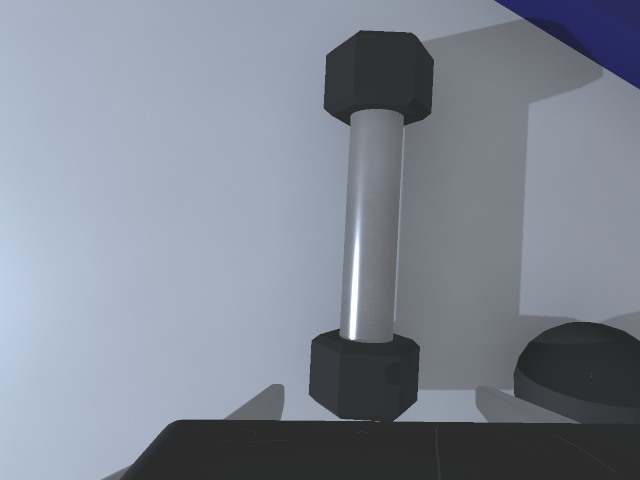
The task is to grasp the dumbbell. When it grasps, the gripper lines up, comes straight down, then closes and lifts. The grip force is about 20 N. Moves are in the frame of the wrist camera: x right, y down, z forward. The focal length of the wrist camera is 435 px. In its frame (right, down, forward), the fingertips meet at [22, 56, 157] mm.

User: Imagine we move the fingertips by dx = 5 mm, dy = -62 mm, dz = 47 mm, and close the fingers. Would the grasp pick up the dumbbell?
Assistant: Yes.

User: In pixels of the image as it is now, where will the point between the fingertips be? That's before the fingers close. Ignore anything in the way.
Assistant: [376, 227]

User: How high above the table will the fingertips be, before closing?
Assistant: 15 mm
